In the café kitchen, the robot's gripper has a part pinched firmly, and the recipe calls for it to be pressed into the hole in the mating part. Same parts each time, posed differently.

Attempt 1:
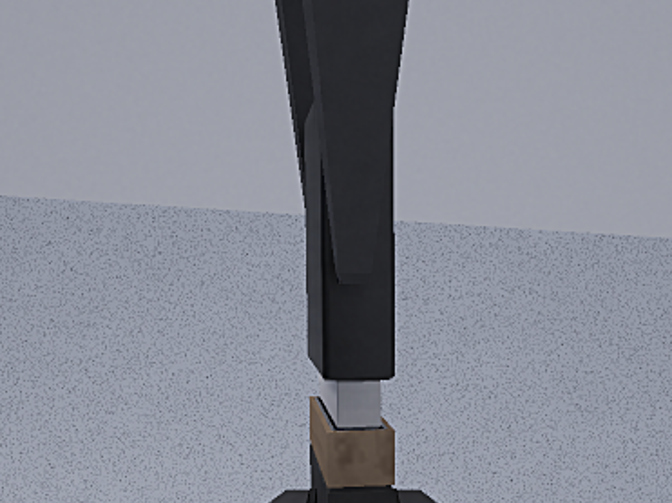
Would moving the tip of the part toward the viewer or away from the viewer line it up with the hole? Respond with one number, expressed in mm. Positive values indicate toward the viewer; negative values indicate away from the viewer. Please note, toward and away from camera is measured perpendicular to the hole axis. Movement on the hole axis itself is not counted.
0
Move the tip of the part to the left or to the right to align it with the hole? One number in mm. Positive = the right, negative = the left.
0
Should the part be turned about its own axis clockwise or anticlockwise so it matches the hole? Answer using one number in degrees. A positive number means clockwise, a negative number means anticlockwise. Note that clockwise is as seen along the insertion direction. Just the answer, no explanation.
0.0
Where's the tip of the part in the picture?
(347, 410)
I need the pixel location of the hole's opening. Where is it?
(347, 411)
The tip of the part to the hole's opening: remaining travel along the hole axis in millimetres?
0 mm

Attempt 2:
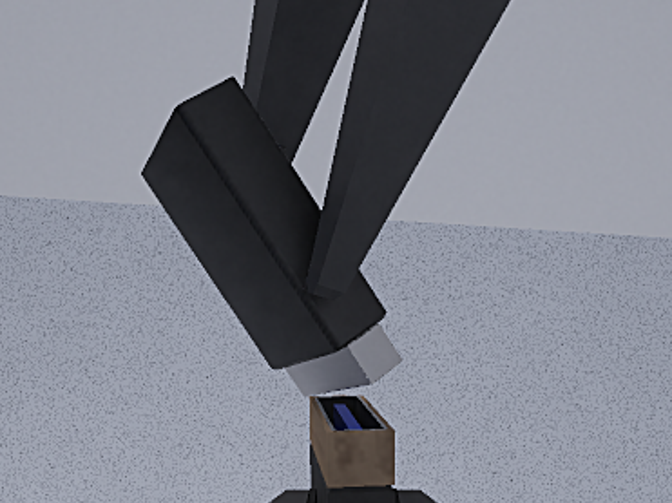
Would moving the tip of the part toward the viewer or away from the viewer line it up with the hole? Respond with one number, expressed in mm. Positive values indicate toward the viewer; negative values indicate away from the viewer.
2
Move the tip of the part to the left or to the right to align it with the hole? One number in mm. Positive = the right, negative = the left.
0
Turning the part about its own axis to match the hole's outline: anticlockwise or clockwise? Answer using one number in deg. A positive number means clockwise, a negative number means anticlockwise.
19.7
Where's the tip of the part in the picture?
(349, 380)
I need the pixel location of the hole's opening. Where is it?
(347, 411)
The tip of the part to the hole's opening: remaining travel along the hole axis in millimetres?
5 mm

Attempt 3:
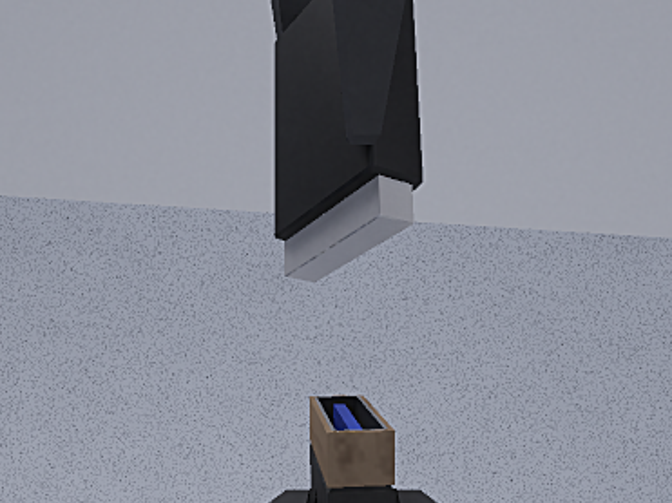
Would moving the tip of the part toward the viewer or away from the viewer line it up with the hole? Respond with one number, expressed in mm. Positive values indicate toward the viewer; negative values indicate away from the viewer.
6
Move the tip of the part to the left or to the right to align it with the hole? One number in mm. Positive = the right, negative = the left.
0
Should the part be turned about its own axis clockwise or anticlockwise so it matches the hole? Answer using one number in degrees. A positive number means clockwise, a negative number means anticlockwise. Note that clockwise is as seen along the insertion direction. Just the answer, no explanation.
26.4
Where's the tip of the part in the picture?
(344, 252)
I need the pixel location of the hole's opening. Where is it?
(347, 411)
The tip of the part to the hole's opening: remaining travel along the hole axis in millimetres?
26 mm
